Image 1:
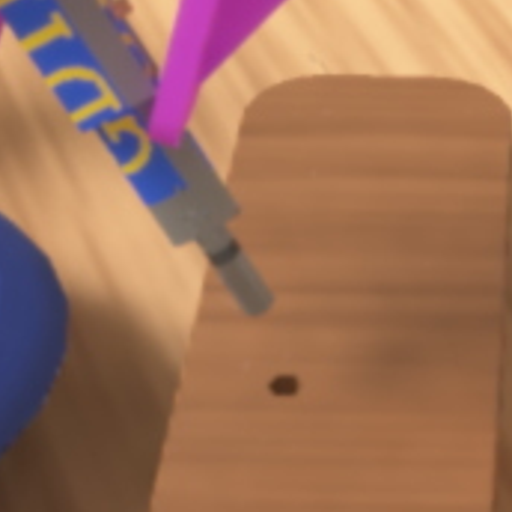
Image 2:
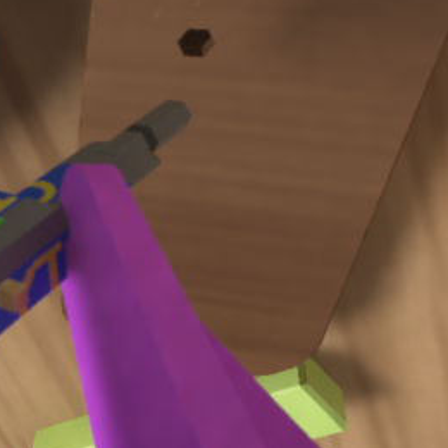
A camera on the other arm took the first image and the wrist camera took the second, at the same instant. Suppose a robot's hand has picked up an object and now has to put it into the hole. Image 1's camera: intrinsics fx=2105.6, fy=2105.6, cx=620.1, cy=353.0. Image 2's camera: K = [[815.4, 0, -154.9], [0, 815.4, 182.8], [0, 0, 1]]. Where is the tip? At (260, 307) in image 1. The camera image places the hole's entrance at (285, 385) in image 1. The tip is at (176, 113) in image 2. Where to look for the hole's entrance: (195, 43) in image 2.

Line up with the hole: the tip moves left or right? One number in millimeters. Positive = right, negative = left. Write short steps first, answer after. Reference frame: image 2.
Tip at (176, 113), hole at (195, 43)
Gap along the axis ≈ 12.6 mm
Pushed straight in, it lands at (178, 54)
Its miss has a component of 17.4 px left
Scale that way ≈ 9.22 px/mm
Offset = 17.4 / 9.22 = 1.9 mm
=> 1.9
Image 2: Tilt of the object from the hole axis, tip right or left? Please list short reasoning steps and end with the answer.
Tip at (176, 113)
20 mm back along its center line: (71, 192)
If it were straight, that would be at (171, 237)
The difference has a component of 101.0 px left
At about 11.48 px/mm, that's 101.0 / 11.48 = 8.8 mm
Its back end leans asin(8.8 / 20) = 26° that way, so its tip points right
=> Right
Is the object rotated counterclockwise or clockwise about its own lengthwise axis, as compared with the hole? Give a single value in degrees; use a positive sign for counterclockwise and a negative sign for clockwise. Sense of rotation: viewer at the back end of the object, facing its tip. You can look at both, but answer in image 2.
12
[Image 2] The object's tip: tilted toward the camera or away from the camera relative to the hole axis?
Away
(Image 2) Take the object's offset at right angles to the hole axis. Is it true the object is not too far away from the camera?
No
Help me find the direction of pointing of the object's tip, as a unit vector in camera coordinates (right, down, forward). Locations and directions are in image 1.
[0.43, 0.75, 0.50]
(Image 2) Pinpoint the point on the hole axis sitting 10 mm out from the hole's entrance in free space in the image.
(195, 88)
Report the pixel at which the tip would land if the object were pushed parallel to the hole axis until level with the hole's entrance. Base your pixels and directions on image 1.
(269, 395)
